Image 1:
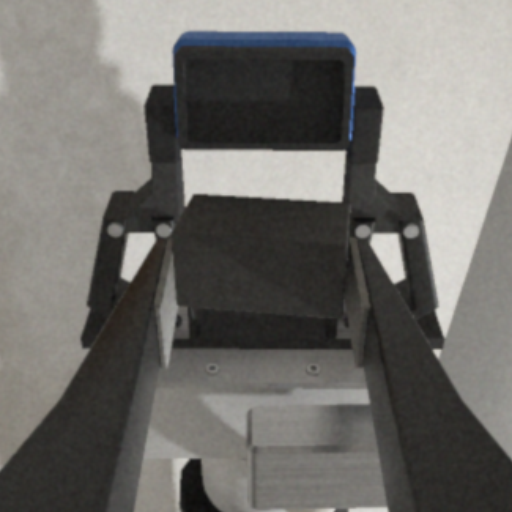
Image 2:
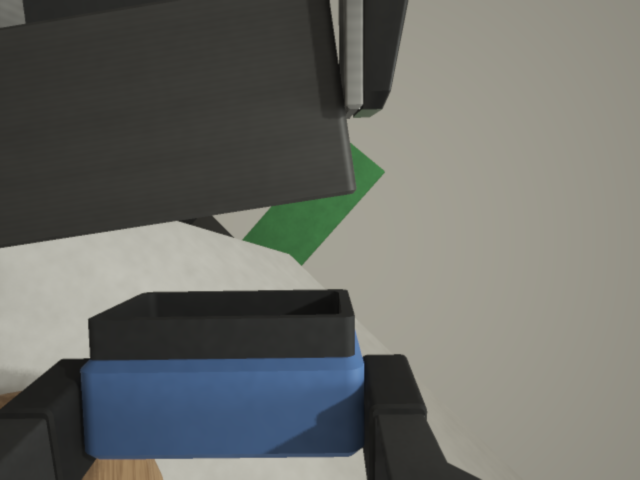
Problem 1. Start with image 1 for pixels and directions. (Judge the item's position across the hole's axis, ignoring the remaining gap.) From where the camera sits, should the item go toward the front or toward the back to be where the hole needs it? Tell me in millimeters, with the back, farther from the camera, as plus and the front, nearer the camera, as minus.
-29.8 mm

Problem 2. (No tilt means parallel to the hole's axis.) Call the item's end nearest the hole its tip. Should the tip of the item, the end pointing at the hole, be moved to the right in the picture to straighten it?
No

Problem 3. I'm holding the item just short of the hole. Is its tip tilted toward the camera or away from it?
Toward the camera.

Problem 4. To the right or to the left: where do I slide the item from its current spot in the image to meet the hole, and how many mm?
To the left, 1.1 mm
